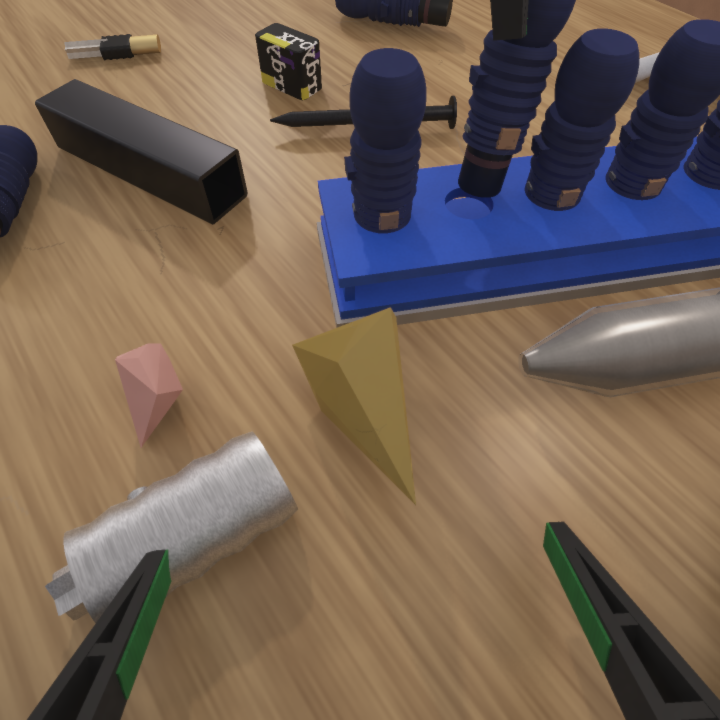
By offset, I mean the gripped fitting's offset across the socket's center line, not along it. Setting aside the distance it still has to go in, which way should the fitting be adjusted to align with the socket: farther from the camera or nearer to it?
Nearer
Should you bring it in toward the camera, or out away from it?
In toward the camera
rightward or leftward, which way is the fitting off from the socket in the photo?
rightward
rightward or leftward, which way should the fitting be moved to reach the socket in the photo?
leftward
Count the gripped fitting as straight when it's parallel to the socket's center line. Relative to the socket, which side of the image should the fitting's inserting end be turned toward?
Right
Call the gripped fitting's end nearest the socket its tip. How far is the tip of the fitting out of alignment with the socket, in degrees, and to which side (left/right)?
3 degrees, left
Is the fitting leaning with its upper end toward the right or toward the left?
Its upper end is leaning toward the right.
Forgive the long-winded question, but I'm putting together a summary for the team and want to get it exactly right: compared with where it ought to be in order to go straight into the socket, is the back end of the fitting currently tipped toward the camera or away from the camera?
Away
